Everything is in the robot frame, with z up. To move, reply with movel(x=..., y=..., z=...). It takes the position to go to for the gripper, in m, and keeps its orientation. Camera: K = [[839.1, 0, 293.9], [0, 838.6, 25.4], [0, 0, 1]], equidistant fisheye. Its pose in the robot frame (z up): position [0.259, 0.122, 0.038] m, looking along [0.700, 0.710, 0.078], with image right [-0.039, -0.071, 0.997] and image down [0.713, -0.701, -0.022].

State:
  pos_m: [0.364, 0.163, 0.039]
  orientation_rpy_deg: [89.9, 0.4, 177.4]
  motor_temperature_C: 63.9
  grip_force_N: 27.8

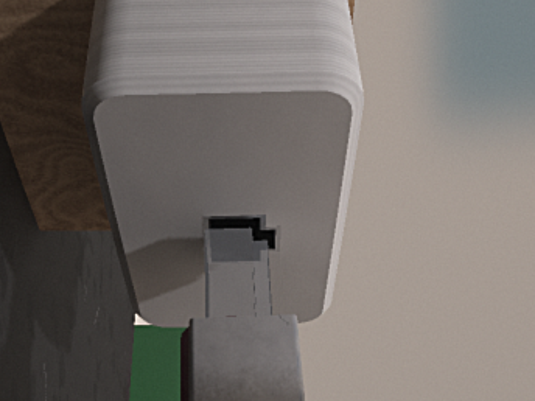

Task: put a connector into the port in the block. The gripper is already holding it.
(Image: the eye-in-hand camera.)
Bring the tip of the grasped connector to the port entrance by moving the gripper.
movel(x=0.364, y=0.165, z=0.040)
